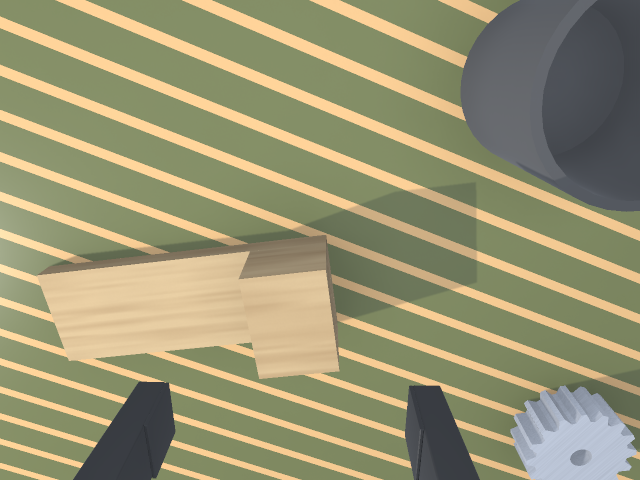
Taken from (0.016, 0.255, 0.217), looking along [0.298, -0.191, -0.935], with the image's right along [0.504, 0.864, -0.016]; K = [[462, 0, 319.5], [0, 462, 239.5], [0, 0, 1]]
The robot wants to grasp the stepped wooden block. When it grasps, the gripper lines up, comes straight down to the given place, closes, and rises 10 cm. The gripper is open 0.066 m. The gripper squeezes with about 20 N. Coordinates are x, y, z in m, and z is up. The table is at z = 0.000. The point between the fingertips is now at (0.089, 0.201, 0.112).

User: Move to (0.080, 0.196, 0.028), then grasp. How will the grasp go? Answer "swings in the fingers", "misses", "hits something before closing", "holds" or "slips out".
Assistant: holds

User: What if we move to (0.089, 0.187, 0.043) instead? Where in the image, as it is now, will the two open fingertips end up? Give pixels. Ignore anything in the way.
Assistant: (196, 307) and (350, 309)

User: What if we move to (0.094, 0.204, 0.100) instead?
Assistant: (203, 386) and (417, 389)
